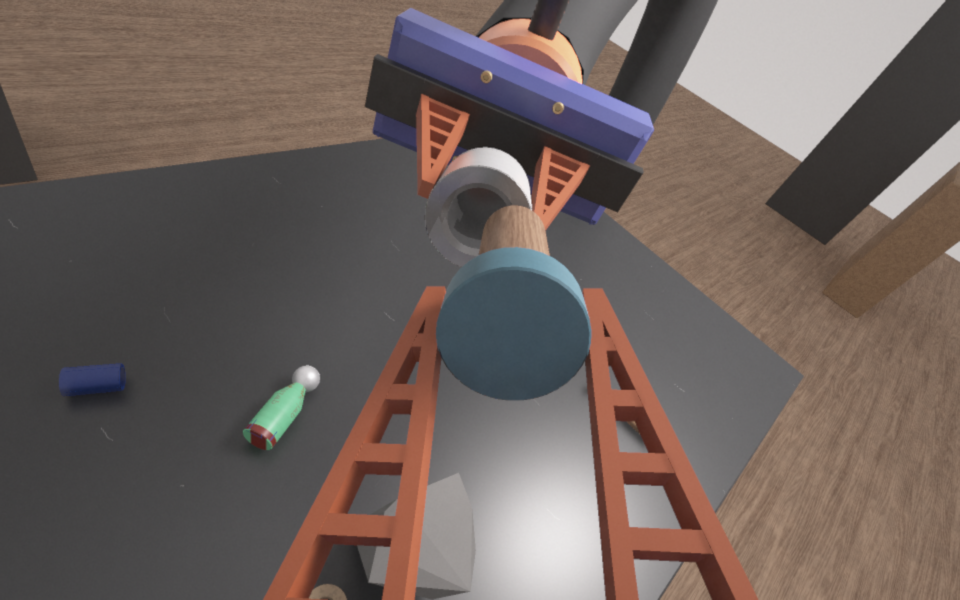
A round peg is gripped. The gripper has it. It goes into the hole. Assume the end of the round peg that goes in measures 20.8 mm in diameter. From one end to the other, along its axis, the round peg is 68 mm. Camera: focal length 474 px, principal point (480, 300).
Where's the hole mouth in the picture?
(478, 220)
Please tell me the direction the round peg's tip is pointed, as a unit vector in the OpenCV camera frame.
[0.07, -0.44, 0.89]
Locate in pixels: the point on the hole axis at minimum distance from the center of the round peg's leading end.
(477, 223)
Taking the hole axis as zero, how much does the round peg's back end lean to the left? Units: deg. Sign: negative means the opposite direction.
0
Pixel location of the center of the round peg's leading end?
(514, 235)
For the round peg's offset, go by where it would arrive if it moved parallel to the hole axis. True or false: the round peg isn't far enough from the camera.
False
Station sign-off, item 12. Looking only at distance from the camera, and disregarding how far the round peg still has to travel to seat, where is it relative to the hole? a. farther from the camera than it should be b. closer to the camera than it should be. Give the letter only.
a
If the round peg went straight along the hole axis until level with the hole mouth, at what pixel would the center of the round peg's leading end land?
(514, 232)
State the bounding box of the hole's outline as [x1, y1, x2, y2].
[446, 189, 509, 250]
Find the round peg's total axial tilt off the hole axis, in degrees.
0°
